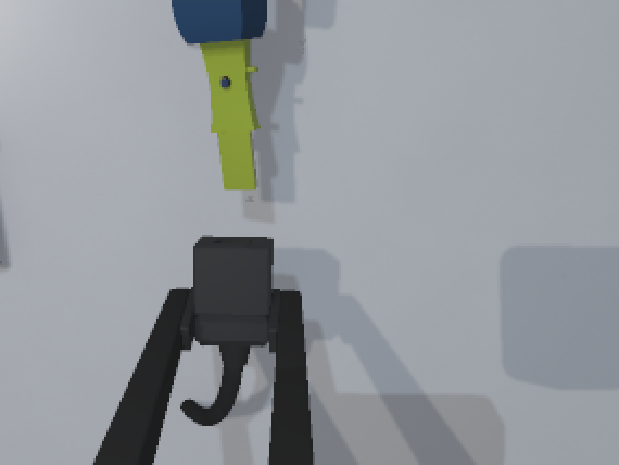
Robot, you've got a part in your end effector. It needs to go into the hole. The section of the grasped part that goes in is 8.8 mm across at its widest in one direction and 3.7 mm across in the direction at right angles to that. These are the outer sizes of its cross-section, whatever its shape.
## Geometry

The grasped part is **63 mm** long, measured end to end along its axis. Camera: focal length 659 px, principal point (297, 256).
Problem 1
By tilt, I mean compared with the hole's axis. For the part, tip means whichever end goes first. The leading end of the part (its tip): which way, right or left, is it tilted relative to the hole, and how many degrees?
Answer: Right, 6°
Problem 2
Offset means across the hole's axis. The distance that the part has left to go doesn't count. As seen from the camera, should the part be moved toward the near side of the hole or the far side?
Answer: near
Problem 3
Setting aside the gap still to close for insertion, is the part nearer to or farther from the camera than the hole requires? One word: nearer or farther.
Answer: farther
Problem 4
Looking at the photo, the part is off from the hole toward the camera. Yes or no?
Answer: No
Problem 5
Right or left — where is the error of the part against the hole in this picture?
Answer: Right
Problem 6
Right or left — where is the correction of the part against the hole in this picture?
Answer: Left
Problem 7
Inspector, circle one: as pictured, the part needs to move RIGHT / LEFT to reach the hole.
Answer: Left
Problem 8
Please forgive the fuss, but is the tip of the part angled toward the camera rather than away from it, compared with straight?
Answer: No
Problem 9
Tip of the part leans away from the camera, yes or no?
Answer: Yes
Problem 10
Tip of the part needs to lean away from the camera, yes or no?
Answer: No
